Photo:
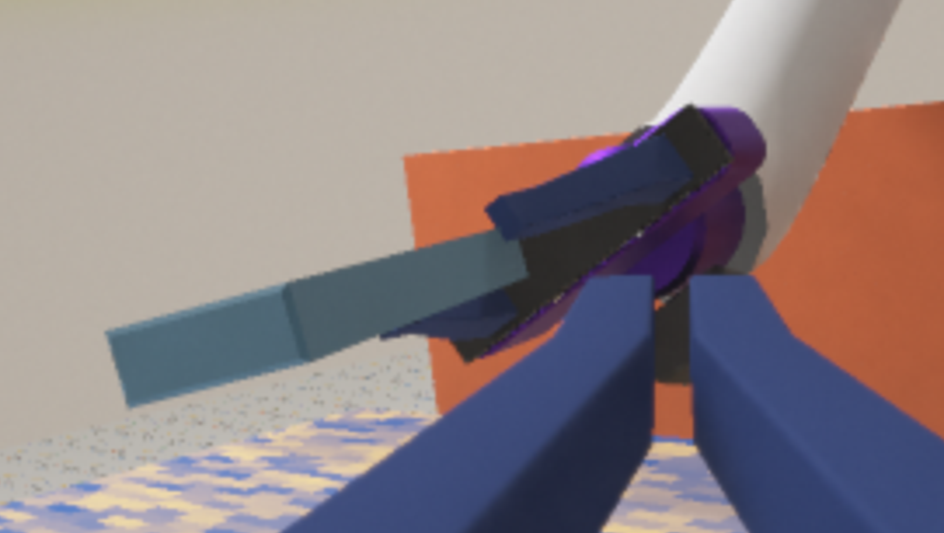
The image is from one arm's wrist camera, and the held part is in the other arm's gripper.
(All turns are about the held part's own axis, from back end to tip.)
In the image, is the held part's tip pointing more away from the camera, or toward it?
toward

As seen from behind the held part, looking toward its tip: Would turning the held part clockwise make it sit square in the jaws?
yes

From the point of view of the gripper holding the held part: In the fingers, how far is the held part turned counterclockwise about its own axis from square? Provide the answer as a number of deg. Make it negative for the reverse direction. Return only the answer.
22
